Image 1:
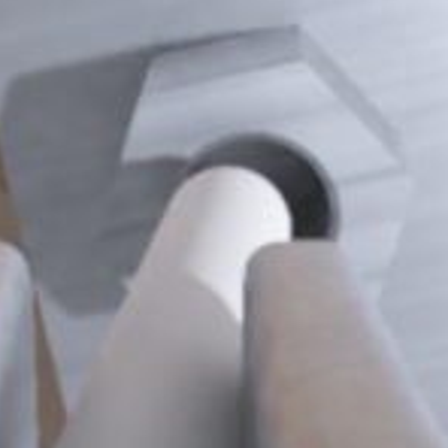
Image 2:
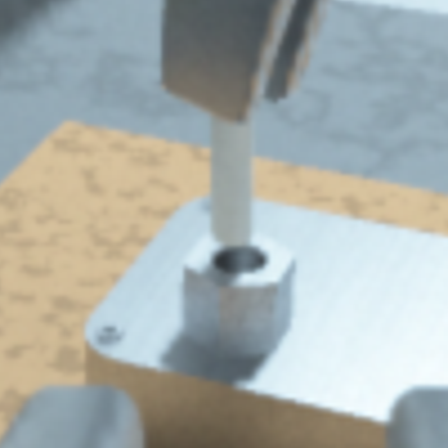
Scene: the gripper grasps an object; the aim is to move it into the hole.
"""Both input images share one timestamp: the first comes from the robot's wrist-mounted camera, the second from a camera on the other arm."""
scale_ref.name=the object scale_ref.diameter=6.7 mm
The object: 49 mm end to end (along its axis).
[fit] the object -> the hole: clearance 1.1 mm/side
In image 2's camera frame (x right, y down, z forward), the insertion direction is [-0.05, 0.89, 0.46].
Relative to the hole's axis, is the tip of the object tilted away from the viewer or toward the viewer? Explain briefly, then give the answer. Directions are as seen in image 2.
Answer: If it were straight, the object would be seen about 60° from end-on
It's seen about 56° from end-on
Its rear end leans 60 - 56 = 4° toward the viewer, so its tip points away from the viewer
=> away
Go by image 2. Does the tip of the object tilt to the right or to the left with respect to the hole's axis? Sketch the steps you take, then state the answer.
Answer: Tip at [232, 235]
20 mm back along its center line: [231, 130]
If it were straight, that would be at [235, 125]
The difference has a component of 3.6 px to the left
At about 6.35 px/mm, that's 3.6 / 6.35 = 0.6 mm
Its rear end leans asin(0.6 / 20) = 2° that way, so its tip points to the right
=> right
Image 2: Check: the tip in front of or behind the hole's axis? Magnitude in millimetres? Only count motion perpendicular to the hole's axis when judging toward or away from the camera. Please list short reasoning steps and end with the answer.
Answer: Image 2: tip at [232, 235], hole at [239, 258]
Image 1: tip at [227, 227], hole at [253, 216]
Let g be the gap along the axis, d the offset away from image 2's camera, and s the offset to the right in image 2
s ≈ -1.3 mm
In image 2 it looks 3.8 mm out along the axis: 0.86 g + 0.51 d = 3.8
In image 1 it looks -1.4 mm across the axis (right is positive): 0.85 d + 0.53 s = -1.4
Solving: g = 4.9 mm, d = -0.8 mm
=> in front, 0.8 mm
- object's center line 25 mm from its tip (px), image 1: [170, 399]
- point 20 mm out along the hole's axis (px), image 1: [253, 329]
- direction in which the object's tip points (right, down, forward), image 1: [0.11, -0.15, 0.98]
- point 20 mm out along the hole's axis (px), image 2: [243, 151]
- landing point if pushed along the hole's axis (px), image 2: [231, 261]
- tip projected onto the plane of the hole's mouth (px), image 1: [228, 205]
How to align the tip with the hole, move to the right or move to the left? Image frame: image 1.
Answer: right
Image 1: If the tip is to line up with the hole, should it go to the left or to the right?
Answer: right
